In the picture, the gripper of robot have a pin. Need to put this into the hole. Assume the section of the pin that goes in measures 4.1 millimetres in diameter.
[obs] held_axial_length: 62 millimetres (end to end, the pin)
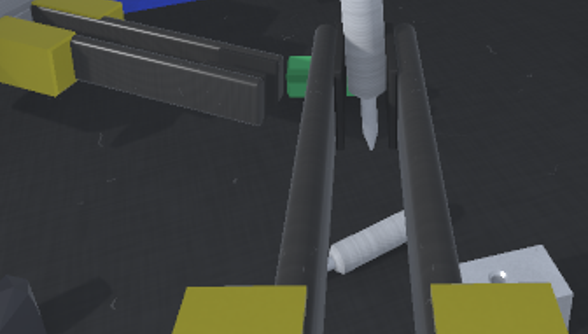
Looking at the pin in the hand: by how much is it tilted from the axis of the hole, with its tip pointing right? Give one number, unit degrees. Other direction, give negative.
+1
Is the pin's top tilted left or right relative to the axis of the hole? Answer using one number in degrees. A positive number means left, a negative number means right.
+1
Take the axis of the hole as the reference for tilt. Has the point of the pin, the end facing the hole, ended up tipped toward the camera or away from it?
Toward the camera
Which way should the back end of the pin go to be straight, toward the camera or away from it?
Toward the camera, by 2°.
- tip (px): (371, 149)
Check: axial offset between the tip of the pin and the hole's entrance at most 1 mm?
no
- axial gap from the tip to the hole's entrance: 50.4 mm
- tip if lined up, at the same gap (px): (508, 149)
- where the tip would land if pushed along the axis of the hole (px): (377, 277)
